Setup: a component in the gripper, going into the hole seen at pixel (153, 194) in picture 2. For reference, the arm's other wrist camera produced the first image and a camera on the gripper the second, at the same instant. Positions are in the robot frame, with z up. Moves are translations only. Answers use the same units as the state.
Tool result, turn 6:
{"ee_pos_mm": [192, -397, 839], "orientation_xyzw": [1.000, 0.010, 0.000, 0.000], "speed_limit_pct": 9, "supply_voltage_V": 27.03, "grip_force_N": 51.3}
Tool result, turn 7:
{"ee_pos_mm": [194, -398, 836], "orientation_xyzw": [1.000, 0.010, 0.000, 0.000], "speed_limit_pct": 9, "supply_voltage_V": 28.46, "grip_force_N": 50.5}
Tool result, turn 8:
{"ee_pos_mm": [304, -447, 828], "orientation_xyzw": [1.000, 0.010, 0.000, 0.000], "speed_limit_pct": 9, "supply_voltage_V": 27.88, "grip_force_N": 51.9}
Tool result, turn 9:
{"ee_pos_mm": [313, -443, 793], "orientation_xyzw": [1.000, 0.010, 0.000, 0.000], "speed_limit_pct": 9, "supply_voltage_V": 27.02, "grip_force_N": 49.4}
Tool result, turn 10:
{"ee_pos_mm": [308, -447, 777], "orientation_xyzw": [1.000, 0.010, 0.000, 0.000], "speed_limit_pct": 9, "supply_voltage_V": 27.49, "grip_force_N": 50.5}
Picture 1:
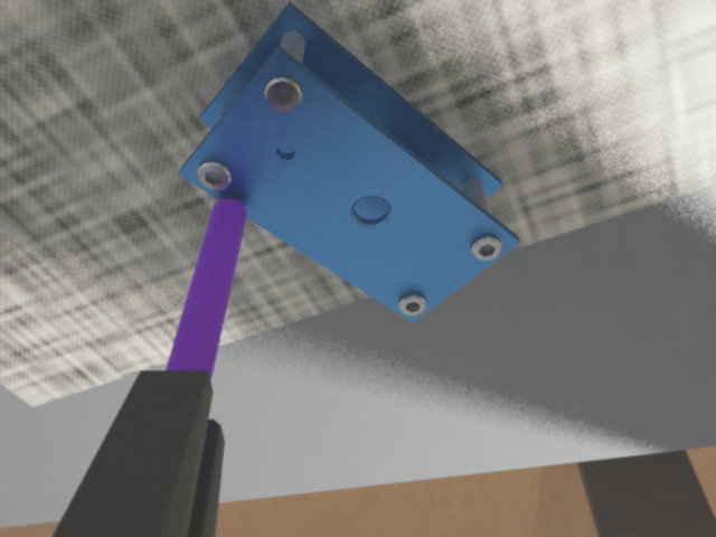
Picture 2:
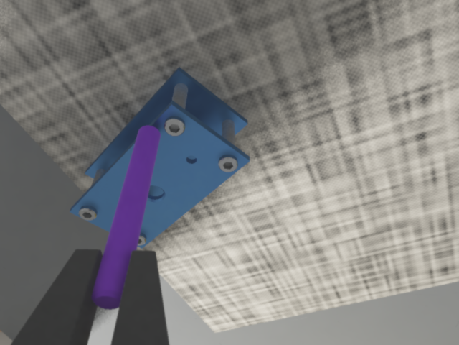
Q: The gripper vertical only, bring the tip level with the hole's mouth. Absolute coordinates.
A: [308, -447, 775]

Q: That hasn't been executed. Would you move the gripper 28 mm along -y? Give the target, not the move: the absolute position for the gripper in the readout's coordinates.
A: [308, -475, 777]

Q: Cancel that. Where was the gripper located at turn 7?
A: [194, -398, 836]

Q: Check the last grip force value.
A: 50.5 N
